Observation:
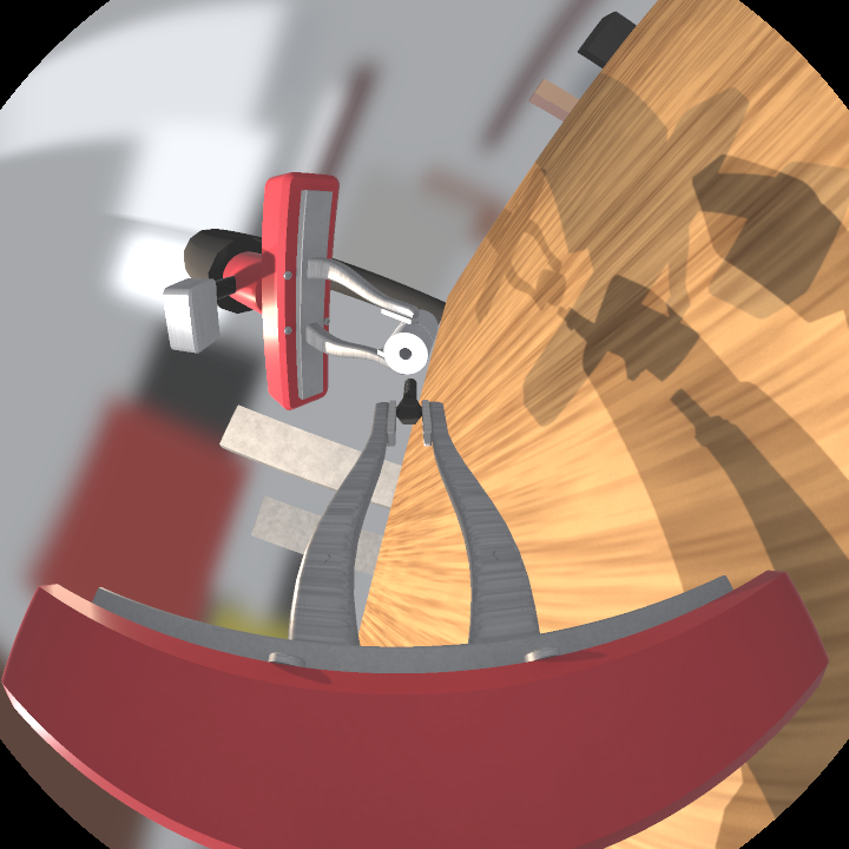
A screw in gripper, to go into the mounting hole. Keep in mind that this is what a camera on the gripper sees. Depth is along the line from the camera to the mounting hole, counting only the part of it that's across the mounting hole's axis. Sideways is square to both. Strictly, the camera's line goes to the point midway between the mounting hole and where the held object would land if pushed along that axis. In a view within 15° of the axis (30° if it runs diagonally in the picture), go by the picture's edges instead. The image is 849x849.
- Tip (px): [410, 383]
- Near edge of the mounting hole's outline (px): [407, 348]
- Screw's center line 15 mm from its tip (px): [409, 403]
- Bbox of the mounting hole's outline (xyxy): [399, 347, 411, 359]
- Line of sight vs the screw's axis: 28.0°
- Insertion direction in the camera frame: [0.15, -0.55, 0.82]
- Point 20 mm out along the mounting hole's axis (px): [394, 374]
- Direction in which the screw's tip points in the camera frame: [-0.01, -0.57, 0.82]
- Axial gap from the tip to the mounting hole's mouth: 0.89 cm
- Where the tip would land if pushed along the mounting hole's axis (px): [414, 374]
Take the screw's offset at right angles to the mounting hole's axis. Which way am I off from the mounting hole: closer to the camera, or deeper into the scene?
Deeper into the scene.
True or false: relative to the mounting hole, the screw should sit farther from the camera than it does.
False
